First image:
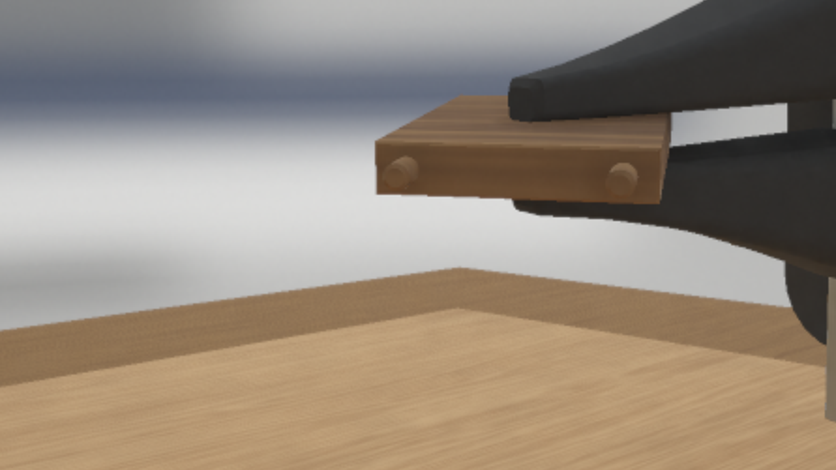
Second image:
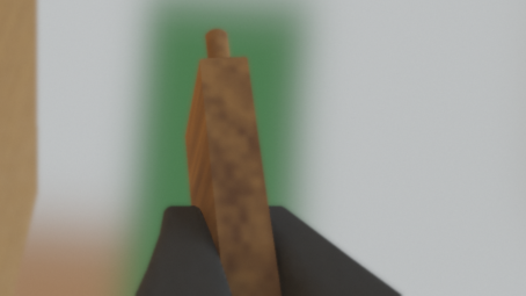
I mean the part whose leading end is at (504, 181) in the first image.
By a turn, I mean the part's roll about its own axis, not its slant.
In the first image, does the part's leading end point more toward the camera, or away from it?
Toward
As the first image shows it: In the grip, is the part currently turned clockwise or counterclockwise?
Clockwise
